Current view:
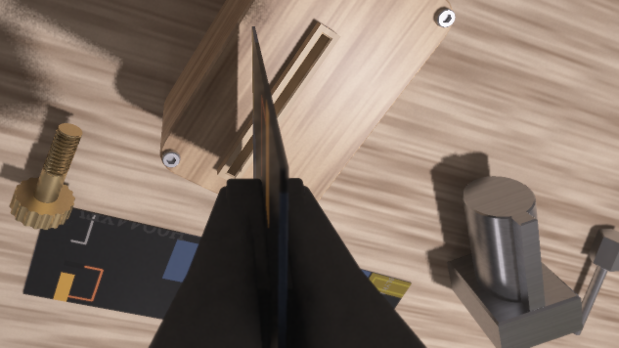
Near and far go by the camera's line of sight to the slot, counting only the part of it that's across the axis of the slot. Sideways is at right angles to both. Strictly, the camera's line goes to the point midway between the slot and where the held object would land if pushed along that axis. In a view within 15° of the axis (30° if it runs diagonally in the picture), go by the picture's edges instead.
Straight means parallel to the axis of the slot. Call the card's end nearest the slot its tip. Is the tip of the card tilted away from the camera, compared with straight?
Yes
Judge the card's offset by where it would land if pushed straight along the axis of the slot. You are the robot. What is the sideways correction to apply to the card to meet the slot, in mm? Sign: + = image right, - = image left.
+6.9 mm
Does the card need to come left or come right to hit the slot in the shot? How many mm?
Right, 6.9 mm
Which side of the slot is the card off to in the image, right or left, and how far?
Left, 6.9 mm
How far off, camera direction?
5.0 mm too close to the camera.
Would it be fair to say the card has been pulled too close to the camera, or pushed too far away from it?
pulled
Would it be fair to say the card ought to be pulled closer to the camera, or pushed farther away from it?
pushed
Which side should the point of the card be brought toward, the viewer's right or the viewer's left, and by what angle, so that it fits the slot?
The viewer's left, 5°
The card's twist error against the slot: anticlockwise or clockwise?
The twist error is anticlockwise.
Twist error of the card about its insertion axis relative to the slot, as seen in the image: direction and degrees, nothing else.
counterclockwise 33°
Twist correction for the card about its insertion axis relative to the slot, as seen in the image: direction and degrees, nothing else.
clockwise 33°
